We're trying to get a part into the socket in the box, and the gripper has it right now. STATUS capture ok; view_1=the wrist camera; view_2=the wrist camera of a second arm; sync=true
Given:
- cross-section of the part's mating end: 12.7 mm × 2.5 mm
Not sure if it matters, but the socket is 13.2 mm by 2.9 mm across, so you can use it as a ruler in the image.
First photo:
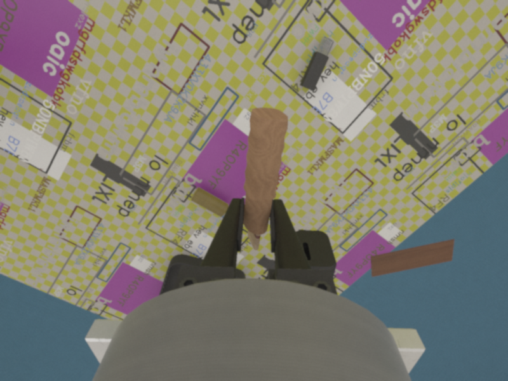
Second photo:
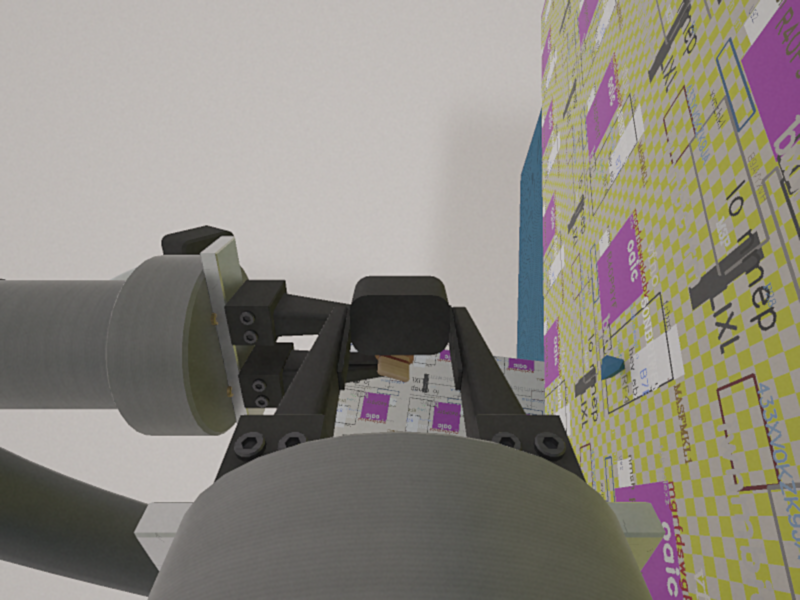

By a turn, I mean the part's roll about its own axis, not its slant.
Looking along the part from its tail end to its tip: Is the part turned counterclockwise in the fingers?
yes
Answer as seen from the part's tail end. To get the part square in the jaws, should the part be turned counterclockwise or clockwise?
clockwise
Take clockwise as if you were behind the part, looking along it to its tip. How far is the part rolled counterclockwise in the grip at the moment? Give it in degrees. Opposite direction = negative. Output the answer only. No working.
21
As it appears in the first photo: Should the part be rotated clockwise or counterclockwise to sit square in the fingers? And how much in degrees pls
clockwise, 21°
